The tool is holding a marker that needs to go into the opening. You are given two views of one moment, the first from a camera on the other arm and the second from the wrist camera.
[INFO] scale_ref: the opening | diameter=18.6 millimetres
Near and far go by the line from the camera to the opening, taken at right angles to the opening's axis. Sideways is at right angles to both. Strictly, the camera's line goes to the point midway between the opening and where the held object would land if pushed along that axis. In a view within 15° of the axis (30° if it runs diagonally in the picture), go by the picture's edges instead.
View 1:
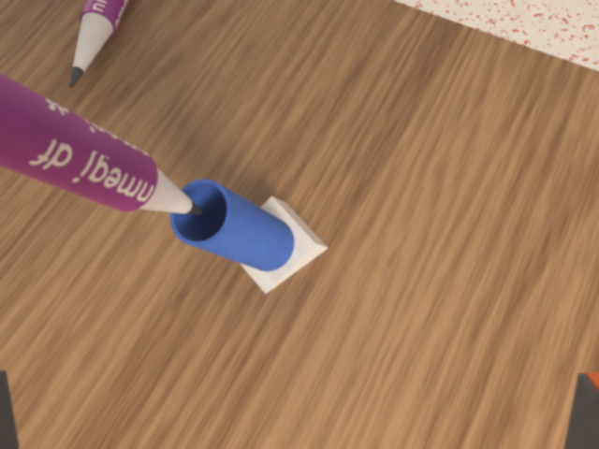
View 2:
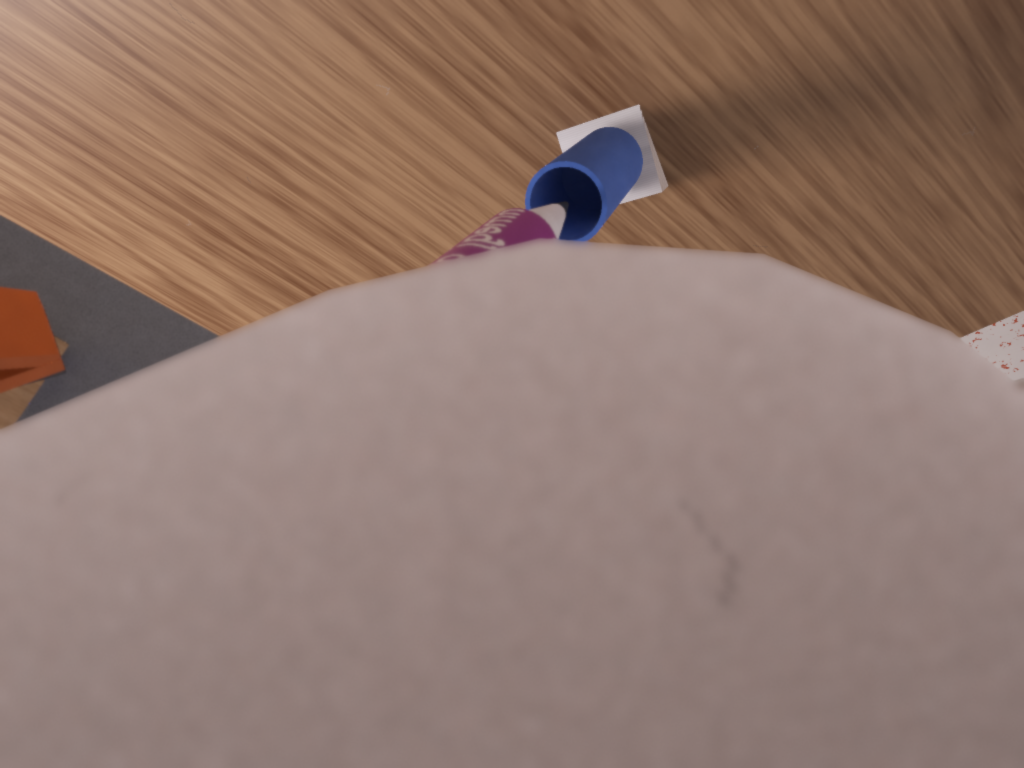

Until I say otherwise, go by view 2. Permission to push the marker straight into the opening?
Yes. It's lined up and straight, so push it straight in.
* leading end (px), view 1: (199, 212)
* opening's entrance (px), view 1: (200, 212)
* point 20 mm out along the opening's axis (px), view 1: (166, 196)
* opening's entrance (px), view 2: (565, 204)
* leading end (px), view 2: (565, 204)
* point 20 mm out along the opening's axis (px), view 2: (543, 225)
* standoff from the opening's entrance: 0.2 mm
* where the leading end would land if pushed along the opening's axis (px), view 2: (565, 204)
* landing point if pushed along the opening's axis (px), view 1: (200, 212)
